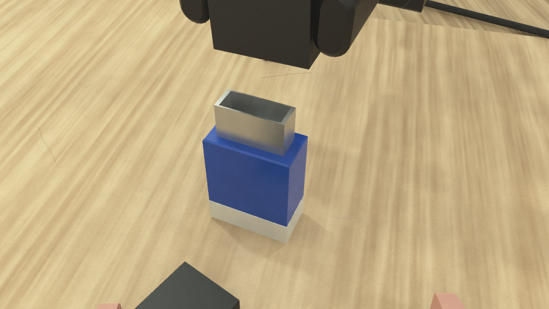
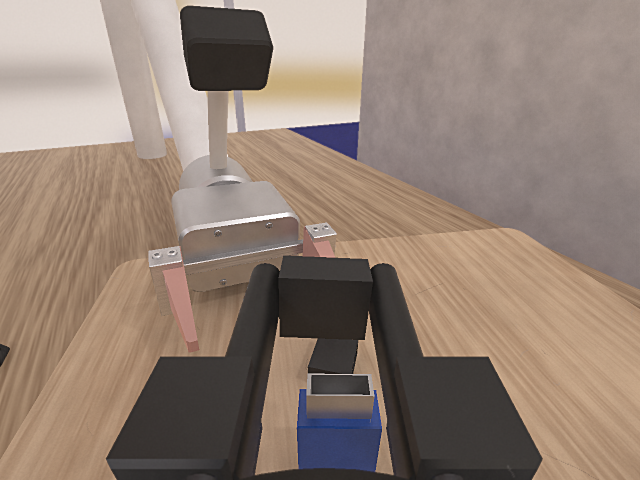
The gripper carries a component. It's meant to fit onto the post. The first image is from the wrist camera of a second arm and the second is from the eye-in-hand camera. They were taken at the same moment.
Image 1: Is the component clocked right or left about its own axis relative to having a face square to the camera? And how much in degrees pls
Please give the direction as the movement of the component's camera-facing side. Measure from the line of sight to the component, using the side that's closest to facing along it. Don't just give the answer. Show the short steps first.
Across its bottom, its midline runs from (224, 38) to (317, 57)
Square to the camera, that would run from (219, 49) to (320, 45)
So it's rolled about 25° left
So: 25° left
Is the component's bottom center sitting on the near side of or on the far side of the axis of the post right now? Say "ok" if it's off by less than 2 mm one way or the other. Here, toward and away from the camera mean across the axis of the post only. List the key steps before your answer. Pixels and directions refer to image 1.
Image 1: bottom at (269, 47), post at (254, 106)
Image 2: bottom at (322, 325), post at (339, 384)
Let g be the gap along the axis, d the offset away from image 1's camera, and s the offset to the right in image 1
s ≈ 4.6 mm
In image 1 it looks 16.2 mm out along the axis: 0.79 g + 0.61 d - 0.01 s = 16.2
In image 2 it looks 18.6 mm out along the axis: 0.62 g - 0.68 d - 0.39 s = 18.6
Solving: g = 25.7 mm, d = -6.6 mm
So: near side
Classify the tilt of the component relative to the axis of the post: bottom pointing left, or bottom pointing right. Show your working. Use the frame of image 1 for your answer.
Bottom at (269, 47)
10 mm back along its center line: (268, 14)
If it were straight, that would be at (270, 14)
The difference has a component of 1.5 px left
At about 3.77 px/mm, that's 1.5 / 3.77 = 0.4 mm
Its rear end leans asin(0.4 / 10) = 2° that way, so its bottom points right
So: right
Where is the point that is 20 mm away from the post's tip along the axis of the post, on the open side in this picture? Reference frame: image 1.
(253, 52)
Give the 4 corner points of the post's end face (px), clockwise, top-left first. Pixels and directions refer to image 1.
(227, 88), (296, 107), (284, 125), (213, 104)
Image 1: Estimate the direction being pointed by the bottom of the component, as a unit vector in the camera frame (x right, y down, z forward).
[0.03, 0.73, 0.69]
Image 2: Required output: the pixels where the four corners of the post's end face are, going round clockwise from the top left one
(307, 373), (371, 374), (374, 396), (306, 395)
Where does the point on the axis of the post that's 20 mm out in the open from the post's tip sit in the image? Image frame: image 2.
(342, 346)
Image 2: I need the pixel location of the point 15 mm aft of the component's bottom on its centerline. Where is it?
(324, 290)
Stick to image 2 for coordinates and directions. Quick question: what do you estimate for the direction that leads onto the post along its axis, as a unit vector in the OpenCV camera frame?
[-0.01, 0.87, 0.49]
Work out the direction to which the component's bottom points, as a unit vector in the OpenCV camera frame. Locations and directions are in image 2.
[-0.05, 0.88, 0.47]
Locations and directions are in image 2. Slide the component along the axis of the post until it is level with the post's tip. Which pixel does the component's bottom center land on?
(321, 375)
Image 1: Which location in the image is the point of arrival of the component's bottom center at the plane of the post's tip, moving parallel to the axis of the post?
(269, 118)
